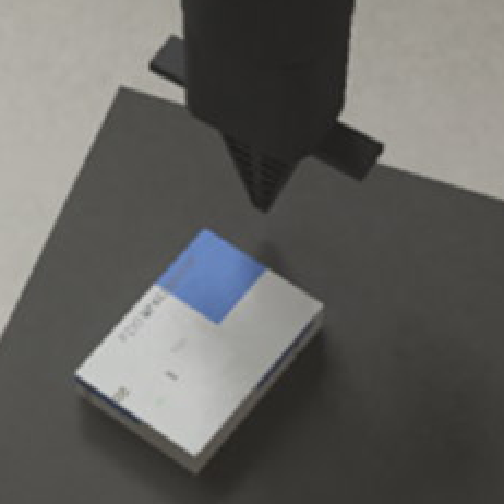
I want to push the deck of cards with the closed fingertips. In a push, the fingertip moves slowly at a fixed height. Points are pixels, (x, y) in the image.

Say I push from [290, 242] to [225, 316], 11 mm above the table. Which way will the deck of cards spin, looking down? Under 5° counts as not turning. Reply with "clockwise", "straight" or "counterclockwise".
straight
